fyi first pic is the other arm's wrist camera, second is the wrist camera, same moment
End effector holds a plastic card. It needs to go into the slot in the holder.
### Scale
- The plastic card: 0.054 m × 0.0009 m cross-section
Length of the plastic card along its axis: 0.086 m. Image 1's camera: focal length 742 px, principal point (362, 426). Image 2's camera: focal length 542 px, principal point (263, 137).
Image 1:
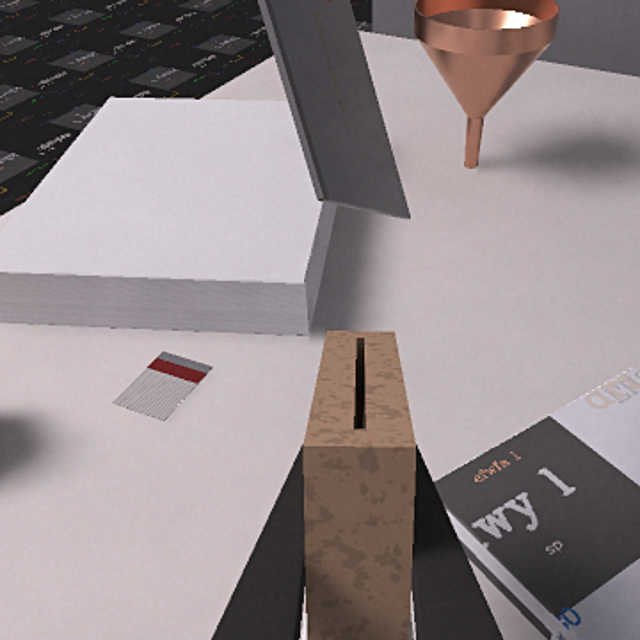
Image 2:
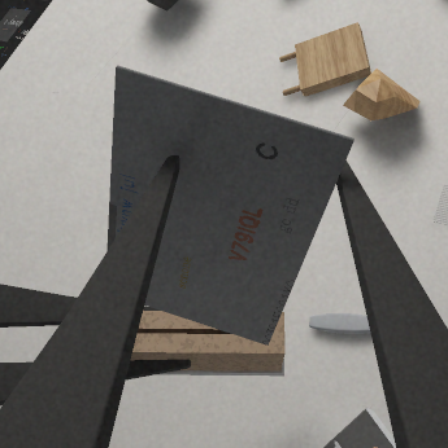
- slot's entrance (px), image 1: (360, 374)
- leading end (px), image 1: (374, 212)
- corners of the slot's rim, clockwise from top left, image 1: (356, 338), (364, 338), (365, 427), (353, 427)
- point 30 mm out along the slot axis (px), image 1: (361, 190)
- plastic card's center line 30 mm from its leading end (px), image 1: (319, 20)
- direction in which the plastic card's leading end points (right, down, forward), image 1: [0.29, 0.95, 0.14]
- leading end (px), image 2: (186, 318)
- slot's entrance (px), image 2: (190, 331)
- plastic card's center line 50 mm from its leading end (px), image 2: (209, 212)
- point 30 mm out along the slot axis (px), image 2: (181, 308)
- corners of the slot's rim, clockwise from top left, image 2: (116, 328), (264, 329), (264, 334), (115, 333)
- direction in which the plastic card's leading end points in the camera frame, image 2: [-0.21, 0.75, 0.62]
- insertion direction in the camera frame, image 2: [-0.02, 0.54, 0.84]
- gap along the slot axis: 27 mm
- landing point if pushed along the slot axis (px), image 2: (194, 337)
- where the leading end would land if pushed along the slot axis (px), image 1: (372, 372)

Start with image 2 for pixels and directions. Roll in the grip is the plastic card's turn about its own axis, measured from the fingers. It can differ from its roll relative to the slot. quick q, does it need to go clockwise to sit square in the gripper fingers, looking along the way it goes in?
no

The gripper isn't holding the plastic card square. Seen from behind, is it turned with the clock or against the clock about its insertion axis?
It's turned with the clock.

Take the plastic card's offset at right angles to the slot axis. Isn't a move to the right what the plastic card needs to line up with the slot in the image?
No

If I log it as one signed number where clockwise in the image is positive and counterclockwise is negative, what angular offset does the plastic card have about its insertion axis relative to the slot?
14.5°

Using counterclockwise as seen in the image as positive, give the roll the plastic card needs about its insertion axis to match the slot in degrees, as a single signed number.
14.5

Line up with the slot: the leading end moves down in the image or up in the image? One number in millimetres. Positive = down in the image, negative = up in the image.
-2

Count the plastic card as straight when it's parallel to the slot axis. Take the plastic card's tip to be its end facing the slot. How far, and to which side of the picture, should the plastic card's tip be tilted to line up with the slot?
11.1° to the right

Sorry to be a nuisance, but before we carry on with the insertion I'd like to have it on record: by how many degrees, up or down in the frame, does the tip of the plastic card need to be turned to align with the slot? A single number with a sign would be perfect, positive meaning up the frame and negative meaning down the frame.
+17.2°

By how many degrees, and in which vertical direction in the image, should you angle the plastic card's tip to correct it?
17.2° up
